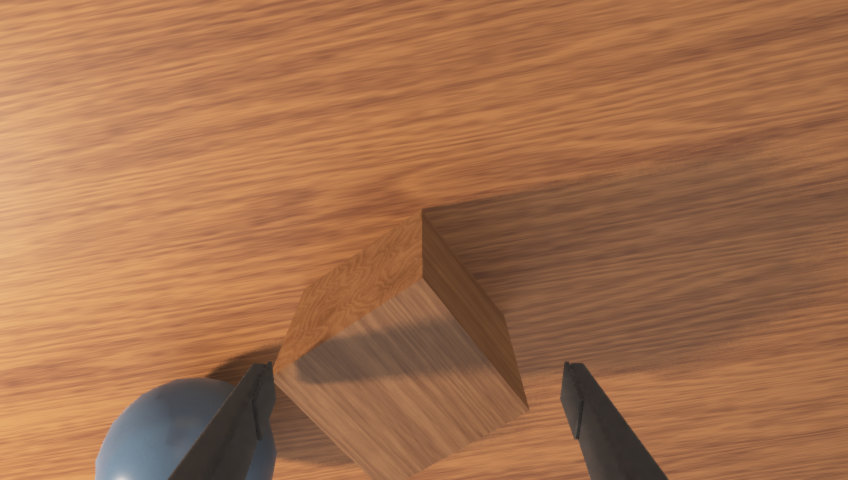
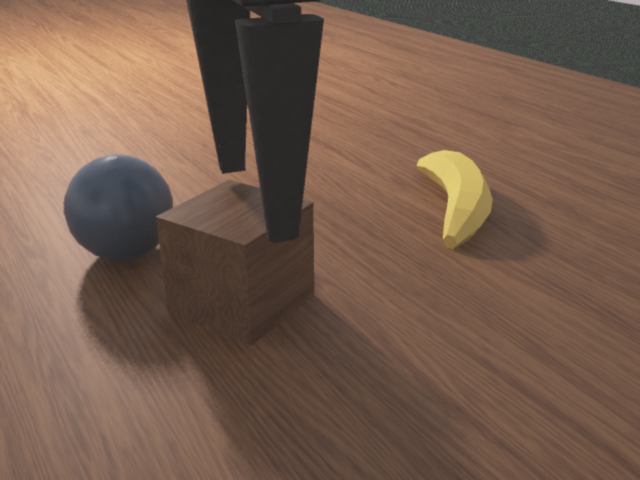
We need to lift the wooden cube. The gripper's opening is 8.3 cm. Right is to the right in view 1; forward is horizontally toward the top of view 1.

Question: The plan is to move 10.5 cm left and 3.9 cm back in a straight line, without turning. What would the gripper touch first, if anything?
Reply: Nothing
